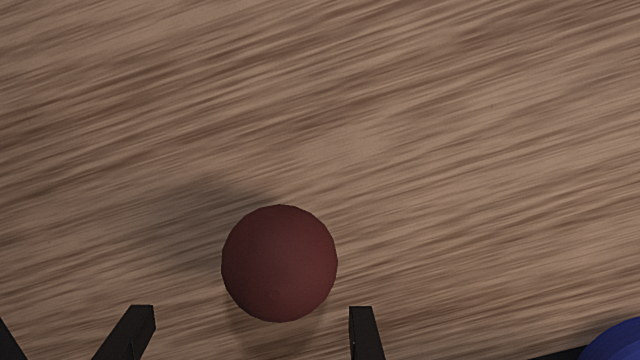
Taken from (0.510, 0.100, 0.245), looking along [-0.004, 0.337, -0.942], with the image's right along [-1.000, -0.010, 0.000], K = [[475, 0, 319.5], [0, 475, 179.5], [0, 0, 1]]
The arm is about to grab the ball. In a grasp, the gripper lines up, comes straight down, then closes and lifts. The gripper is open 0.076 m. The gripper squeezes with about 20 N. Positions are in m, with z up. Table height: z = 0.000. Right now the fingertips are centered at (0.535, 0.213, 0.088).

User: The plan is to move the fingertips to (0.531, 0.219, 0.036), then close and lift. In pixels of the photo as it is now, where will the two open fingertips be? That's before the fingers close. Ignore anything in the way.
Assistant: (198, 262) and (351, 263)

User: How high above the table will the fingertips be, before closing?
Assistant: 0.036 m

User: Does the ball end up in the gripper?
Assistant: Yes

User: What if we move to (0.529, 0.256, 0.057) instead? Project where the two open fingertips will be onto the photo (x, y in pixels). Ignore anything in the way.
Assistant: (197, 352) and (354, 353)

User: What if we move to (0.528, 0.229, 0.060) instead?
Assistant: (195, 307) and (360, 308)

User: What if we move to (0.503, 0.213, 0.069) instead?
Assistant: (245, 289) and (421, 290)

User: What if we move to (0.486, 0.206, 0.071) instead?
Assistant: (282, 278) and (463, 279)
